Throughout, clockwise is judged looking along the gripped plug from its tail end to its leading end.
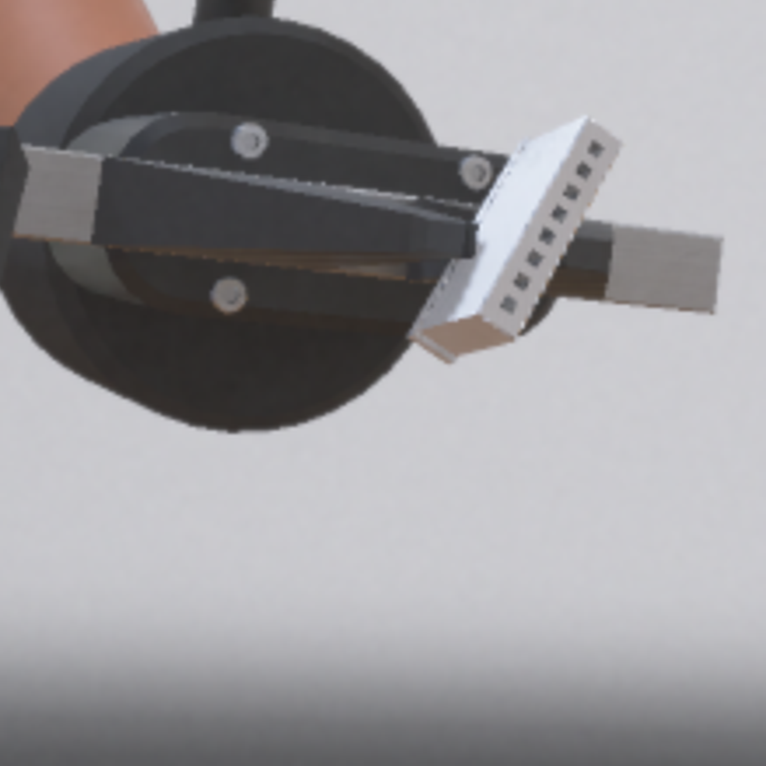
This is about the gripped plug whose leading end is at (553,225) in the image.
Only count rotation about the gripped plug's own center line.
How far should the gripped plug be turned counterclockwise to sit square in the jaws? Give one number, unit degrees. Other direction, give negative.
-28
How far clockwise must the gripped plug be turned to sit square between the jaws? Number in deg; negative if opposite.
28
